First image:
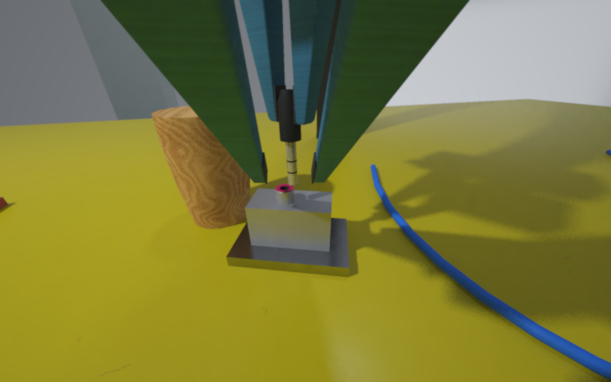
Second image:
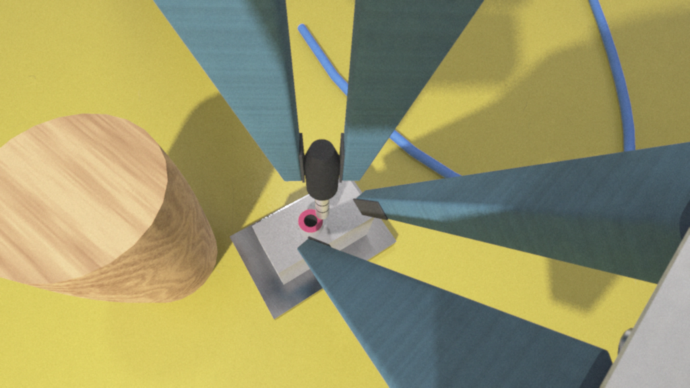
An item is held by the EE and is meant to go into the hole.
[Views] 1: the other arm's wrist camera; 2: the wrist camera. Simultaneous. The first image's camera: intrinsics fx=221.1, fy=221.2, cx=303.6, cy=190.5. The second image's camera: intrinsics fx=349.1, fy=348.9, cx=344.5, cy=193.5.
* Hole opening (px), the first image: (284, 188)
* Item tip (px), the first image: (292, 184)
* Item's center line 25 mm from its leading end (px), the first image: (291, 147)
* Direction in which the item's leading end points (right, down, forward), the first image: [0.02, 0.89, 0.45]
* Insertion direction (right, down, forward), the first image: [0.01, 0.88, 0.48]
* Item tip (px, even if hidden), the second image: (322, 213)
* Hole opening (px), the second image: (310, 220)
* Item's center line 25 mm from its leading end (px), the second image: (322, 191)
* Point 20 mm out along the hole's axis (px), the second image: (310, 205)
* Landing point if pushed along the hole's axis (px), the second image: (322, 216)
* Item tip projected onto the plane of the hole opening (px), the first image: (293, 189)

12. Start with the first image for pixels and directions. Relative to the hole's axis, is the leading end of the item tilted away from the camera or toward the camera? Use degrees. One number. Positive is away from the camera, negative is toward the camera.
-2

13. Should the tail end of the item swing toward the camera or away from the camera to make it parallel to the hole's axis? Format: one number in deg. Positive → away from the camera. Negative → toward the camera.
-2

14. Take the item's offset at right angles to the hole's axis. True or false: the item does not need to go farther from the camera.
False

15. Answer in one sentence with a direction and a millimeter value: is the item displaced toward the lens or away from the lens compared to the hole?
It is displaced 2 mm toward the lens.
